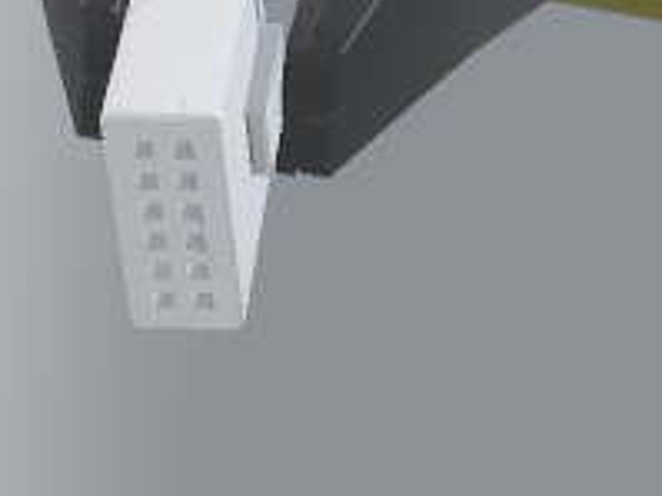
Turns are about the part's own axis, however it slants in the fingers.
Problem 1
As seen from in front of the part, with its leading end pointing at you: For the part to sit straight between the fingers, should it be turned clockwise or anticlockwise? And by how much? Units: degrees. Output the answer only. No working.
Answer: 9° clockwise

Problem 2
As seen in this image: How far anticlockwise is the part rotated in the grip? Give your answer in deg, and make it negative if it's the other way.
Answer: 9
